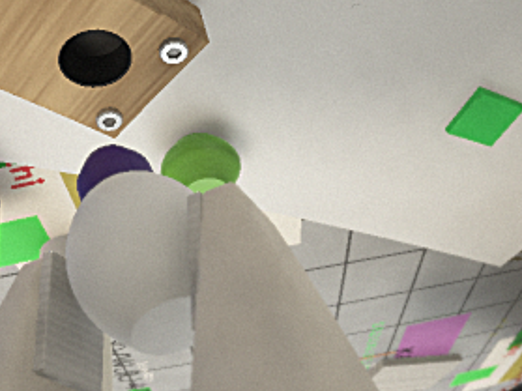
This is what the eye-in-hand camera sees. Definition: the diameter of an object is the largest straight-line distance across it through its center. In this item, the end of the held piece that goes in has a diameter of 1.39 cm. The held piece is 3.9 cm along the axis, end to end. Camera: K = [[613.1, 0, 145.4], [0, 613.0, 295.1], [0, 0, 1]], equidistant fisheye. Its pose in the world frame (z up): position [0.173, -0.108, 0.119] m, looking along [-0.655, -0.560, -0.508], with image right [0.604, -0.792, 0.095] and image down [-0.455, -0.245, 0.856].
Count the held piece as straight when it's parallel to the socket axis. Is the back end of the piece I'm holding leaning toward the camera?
Yes.
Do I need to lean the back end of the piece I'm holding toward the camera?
No.
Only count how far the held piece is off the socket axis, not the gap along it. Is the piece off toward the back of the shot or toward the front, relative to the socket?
Toward the back
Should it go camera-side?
Yes.
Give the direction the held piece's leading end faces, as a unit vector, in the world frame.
[-0.24, 0.06, -0.97]
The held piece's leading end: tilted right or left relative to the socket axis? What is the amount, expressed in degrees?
Left, 11°
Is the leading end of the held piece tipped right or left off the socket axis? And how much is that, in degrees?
Left, 11°
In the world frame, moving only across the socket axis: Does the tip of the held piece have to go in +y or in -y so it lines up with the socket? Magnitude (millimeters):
+y, 3.5 mm
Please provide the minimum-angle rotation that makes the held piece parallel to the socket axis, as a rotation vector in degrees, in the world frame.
[-4, -14, 0]
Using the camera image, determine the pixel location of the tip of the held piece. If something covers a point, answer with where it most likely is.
[108, 165]
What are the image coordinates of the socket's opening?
[95, 59]
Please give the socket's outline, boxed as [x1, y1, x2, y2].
[59, 31, 130, 86]
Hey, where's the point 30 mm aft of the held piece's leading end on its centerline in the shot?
[156, 282]
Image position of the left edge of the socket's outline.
[59, 62]
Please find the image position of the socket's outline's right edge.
[130, 57]
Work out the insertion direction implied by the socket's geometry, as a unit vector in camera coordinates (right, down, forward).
[-0.09, -0.86, 0.51]
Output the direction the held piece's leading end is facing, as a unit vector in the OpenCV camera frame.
[-0.28, -0.74, 0.61]
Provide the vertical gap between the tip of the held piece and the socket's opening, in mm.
26.7 mm
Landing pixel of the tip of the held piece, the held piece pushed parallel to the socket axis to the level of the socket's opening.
[101, 75]
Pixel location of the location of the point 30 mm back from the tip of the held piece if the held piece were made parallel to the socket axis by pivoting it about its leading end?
[119, 306]
